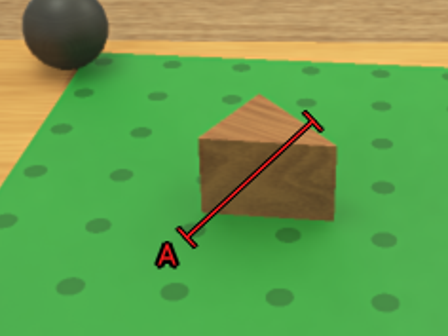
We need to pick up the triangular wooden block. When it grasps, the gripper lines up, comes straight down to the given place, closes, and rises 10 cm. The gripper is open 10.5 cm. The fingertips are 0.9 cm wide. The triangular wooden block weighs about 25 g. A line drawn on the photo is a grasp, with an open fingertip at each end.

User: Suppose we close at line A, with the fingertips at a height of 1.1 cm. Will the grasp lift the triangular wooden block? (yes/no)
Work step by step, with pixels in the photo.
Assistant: Open fingertips: (186, 237) and (312, 121)
Way in: clear.
The fingers overlap it by 2.5 cm from their tips.
Width at the pads: 3.7 cm
Once gripped, the pads press on it about 25° from head-on.
Weight: about 25 g
Center of mass: (264, 162), 0.5 cm horizontally from the middle of where it's gripped
The pads can hold that.
Answer: yes
